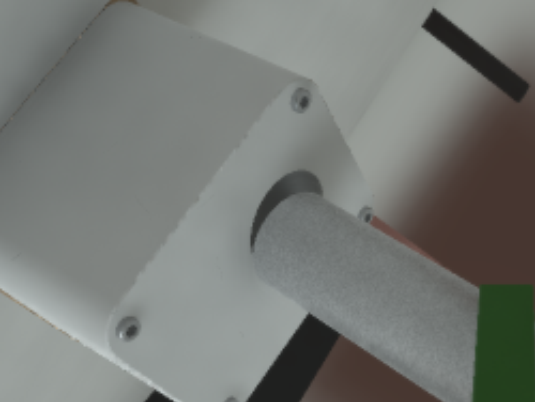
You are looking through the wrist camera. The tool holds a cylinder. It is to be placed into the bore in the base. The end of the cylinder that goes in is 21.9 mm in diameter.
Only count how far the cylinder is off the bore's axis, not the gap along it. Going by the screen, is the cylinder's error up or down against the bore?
The error is down on the screen.
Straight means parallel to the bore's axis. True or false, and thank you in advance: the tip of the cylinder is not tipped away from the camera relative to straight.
False
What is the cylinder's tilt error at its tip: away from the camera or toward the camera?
The tip is off by 5° away from the camera.
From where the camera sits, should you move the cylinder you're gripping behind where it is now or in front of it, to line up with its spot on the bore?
Behind
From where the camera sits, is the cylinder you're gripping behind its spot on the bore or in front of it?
In front
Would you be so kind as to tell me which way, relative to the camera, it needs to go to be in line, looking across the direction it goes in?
Away from the camera
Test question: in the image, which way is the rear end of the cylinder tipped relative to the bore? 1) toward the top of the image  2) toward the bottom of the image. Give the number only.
2
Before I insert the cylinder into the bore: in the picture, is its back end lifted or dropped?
Dropped
